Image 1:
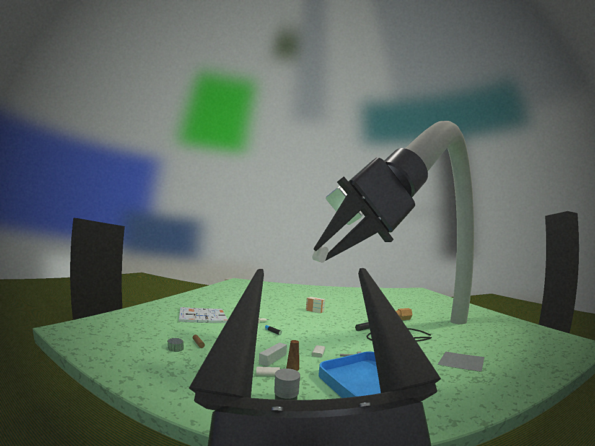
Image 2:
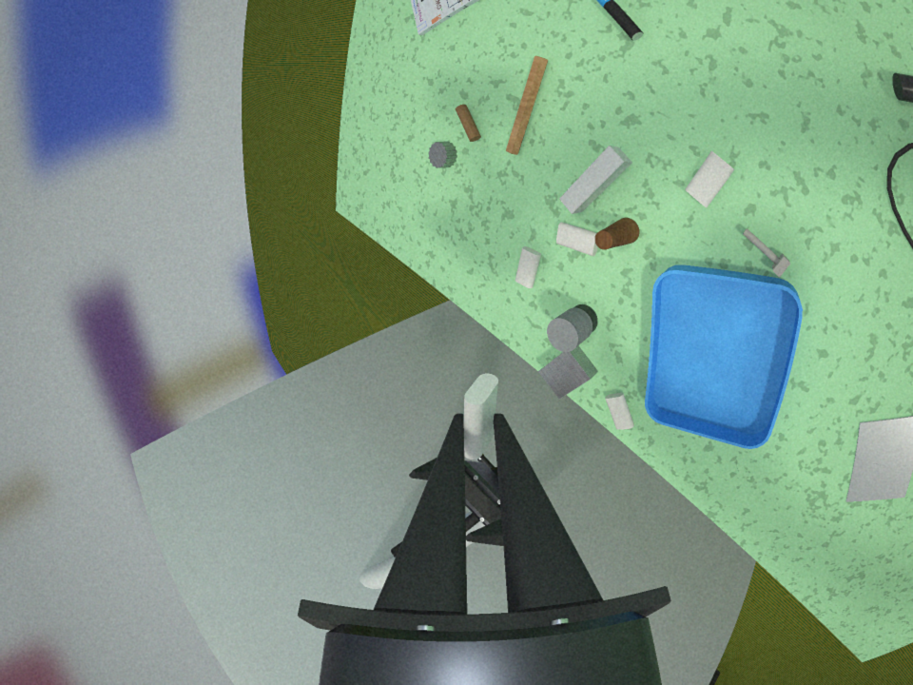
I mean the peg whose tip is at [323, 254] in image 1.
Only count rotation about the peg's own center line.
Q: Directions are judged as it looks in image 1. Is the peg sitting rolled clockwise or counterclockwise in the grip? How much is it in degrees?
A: 29 deg counterclockwise

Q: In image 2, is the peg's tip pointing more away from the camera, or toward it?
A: Away
